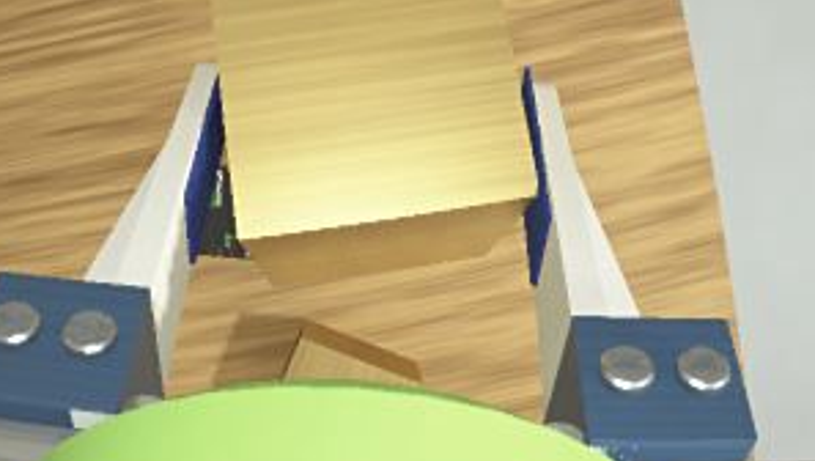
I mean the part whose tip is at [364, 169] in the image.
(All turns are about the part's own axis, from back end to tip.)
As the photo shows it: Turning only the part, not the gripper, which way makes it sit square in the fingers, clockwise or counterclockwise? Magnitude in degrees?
Clockwise, 12°
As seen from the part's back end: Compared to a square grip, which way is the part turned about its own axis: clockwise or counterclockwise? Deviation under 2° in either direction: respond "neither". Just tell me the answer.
Counterclockwise
